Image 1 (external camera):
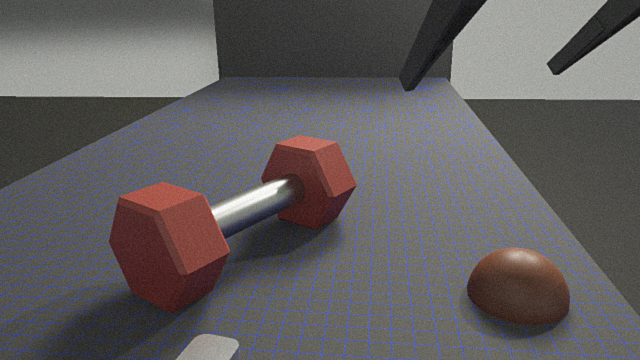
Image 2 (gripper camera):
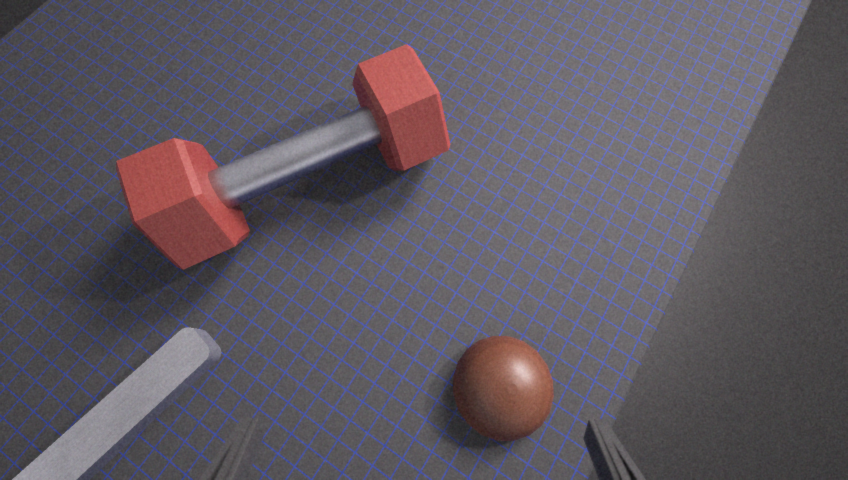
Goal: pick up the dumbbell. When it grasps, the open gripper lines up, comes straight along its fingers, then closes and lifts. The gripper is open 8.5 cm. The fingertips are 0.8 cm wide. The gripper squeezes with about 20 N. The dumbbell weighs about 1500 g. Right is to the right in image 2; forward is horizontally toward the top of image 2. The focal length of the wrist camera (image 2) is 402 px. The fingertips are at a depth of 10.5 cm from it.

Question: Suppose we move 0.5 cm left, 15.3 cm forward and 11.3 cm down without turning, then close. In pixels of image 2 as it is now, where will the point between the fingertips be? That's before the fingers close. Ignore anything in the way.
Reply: (415, 142)

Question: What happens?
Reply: A finger hits the dumbbell on the way in.
